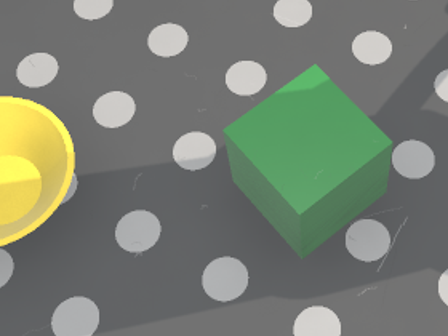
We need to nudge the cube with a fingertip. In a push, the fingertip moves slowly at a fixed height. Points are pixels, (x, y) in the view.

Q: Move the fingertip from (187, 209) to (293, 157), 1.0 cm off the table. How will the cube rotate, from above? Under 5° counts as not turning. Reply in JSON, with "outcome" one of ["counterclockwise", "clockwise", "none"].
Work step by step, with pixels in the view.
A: In the view, it goes mostly right.
The center of mass is at (308, 162). Projected to the push's height, it's at (309, 178).
The push's line passes above the center of mass.
Pushing right, above the center of mass, turns it clockwise.
Answer: {"outcome": "clockwise"}
